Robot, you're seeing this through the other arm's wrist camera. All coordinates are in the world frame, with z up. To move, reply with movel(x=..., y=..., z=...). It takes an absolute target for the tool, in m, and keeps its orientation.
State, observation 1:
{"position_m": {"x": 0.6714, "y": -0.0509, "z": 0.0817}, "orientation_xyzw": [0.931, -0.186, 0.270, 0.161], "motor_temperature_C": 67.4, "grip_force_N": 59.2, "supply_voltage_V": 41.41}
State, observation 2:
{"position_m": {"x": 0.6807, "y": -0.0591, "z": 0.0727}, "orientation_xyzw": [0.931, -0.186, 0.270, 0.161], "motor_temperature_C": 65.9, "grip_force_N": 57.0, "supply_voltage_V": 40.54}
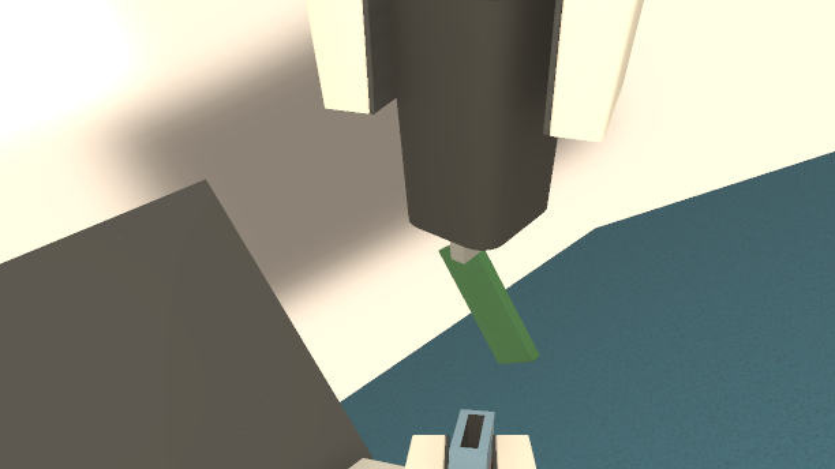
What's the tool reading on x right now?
0.6807

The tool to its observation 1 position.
movel(x=0.6714, y=-0.0509, z=0.0817)
